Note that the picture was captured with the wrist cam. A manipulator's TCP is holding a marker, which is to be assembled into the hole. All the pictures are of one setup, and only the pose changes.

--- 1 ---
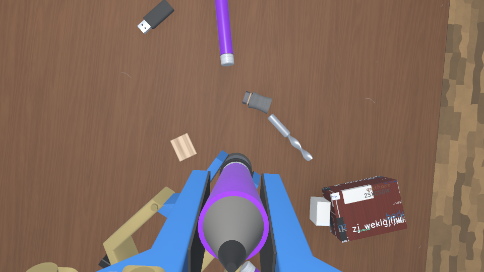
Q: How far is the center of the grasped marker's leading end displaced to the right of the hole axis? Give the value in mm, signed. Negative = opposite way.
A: 0.0
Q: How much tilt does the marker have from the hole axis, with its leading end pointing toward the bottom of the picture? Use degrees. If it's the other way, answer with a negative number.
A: 0
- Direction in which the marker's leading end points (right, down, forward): [-0.01, 0.02, 1.00]
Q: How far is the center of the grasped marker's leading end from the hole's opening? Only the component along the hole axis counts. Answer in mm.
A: Unclear from nearly end-on: about 0 to 10 mm. A side view would help.

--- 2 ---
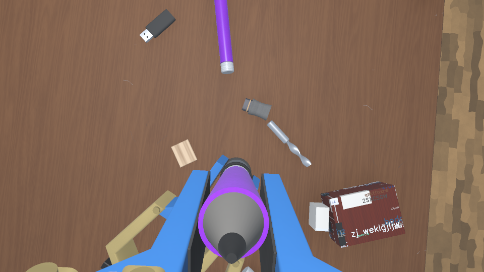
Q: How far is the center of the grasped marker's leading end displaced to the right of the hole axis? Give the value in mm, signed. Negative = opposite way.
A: 0.0
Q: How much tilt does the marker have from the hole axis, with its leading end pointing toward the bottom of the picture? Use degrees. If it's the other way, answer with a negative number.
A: 0
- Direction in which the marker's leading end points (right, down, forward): [-0.01, 0.05, 1.00]
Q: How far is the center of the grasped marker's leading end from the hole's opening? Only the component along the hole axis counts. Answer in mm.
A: Unclear from nearly end-on: about 0 to 15 mm. A side view would help.

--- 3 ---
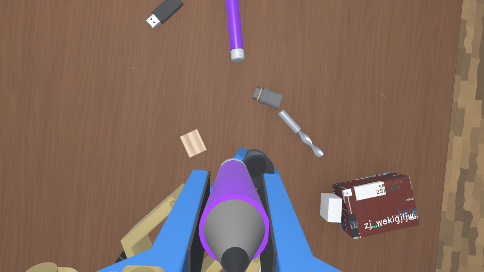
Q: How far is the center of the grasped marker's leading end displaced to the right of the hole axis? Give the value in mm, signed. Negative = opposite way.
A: -13.9
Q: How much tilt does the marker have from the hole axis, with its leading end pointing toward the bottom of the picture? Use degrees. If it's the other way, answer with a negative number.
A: -1
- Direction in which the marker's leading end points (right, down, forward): [-0.02, -0.01, 1.00]
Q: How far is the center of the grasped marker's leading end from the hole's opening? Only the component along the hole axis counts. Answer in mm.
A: Unclear from nearly end-on: about 0 to 7 mm. A side view would help.
